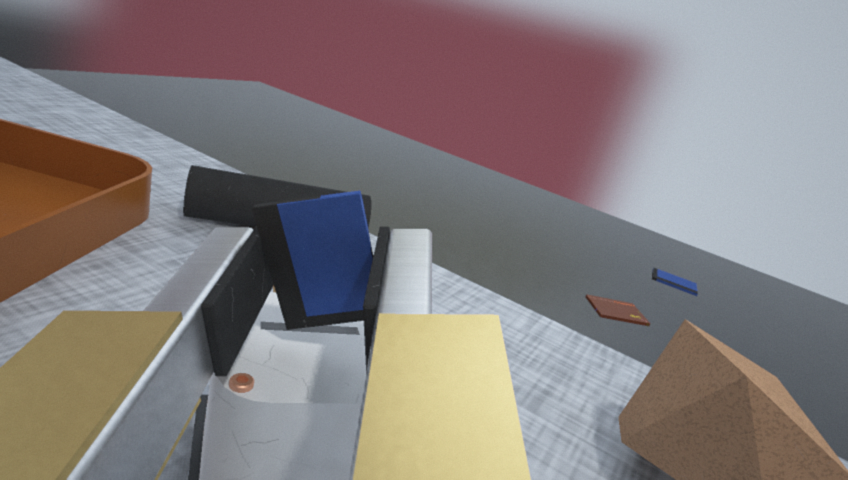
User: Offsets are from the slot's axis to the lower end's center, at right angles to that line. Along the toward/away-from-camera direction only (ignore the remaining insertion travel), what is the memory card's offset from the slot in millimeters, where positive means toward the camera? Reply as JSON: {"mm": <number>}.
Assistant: {"mm": 9}

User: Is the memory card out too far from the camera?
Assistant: No

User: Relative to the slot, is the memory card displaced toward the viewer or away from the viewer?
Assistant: Toward the viewer

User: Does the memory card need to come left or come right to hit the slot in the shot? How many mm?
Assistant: Left, 6 mm

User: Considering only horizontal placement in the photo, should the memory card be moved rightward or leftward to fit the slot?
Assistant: It should be moved leftward.

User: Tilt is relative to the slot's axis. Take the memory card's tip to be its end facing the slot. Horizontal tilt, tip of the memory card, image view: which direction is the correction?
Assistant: Left

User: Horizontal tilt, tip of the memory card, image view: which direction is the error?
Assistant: Right

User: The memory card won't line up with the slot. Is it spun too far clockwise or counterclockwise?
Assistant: It's spun 17.0° too far clockwise.

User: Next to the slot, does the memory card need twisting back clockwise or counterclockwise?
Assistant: counterclockwise
